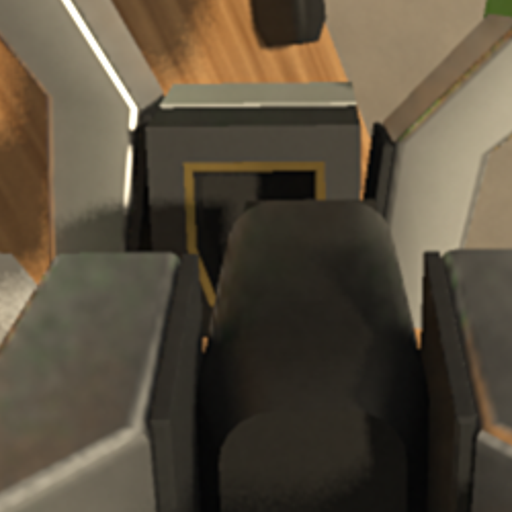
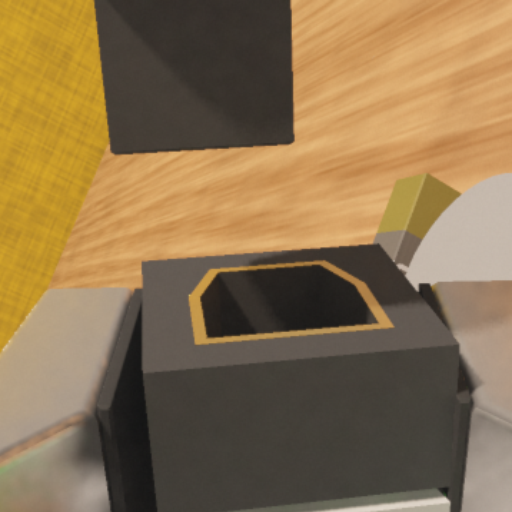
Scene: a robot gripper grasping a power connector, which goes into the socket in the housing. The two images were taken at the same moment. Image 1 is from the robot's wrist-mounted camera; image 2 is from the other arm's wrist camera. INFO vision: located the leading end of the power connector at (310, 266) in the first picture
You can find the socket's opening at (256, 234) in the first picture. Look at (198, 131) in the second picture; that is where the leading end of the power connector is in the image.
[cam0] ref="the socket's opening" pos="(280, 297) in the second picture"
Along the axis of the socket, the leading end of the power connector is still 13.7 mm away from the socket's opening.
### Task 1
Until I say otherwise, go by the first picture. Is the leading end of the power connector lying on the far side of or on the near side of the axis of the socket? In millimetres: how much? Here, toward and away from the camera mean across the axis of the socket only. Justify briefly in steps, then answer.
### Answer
The first picture: tip at (310, 266), socket at (256, 234)
The second picture: tip at (198, 131), socket at (280, 297)
Let g be the gap along the axis, d the offset away from the first picture's camera, and s the offset to the right in the first picture
s ≈ 5.7 mm
In the first picture it looks 2.2 mm out along the axis: 0.27 g + 0.96 d - 0.08 s = 2.2
In the second picture it looks 12.2 mm out along the axis: 0.93 g + 0.37 d - 0.02 s = 12.2
Solving: g = 13.7 mm, d = -1.1 mm
So: near side, 1.1 mm

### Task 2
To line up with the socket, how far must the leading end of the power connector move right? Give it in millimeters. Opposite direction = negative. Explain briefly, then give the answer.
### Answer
Tip at (310, 266), socket at (256, 234)
Gap along the axis ≈ 13.7 mm
Pushed straight in, it lands at (310, 228)
Its miss has a component of 53.7 px right
Scale that way ≈ 9.45 px/mm
Offset = 53.7 / 9.45 = 5.7 mm
So: -5.7

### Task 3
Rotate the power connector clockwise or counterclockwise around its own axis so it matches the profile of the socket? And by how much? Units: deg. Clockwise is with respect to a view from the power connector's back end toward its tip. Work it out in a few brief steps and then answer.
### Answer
Across its tip, its midline runs from (247, 267) to (374, 265)
Matched to the socket, that would run from (247, 267) to (374, 265)
So it's rolled about 0°
So: 0°

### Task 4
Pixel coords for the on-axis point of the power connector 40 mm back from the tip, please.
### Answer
(312, 446)

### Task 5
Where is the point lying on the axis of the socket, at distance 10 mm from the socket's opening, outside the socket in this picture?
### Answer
(252, 262)

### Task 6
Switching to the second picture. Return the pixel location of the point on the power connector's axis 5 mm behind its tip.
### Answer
(193, 59)

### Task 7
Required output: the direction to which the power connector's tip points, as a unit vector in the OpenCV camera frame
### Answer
[0.03, 0.91, 0.42]

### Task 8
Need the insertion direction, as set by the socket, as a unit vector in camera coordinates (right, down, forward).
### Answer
[0.03, 0.91, 0.42]

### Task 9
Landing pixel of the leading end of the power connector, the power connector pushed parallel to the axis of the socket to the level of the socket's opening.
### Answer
(210, 306)
